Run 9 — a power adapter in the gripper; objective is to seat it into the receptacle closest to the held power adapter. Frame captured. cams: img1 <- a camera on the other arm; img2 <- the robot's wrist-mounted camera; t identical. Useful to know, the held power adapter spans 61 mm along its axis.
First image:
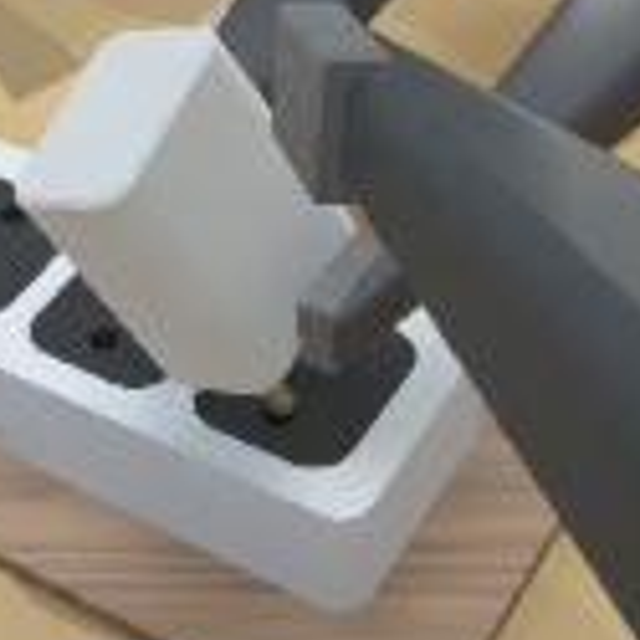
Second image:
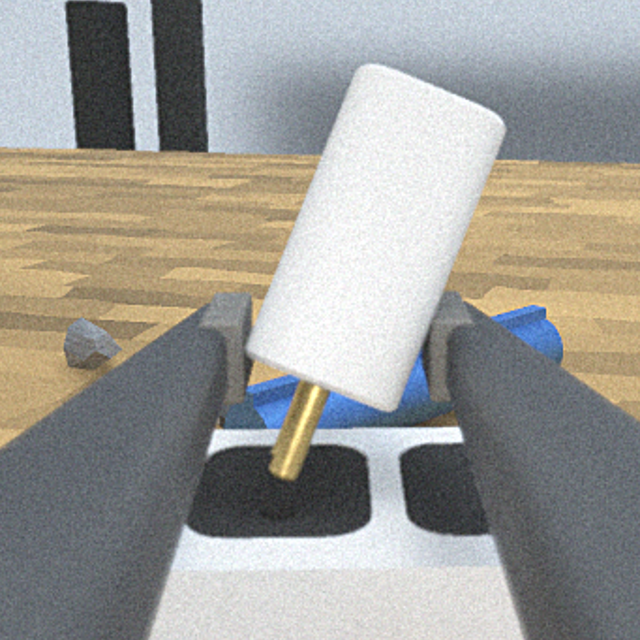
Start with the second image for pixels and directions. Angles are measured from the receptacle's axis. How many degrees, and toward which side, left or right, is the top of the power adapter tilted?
23.2 degrees, right

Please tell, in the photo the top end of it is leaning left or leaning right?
right

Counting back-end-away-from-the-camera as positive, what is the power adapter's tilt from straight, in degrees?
15.7 degrees

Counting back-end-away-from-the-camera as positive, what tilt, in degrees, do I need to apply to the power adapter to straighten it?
-15.7 degrees
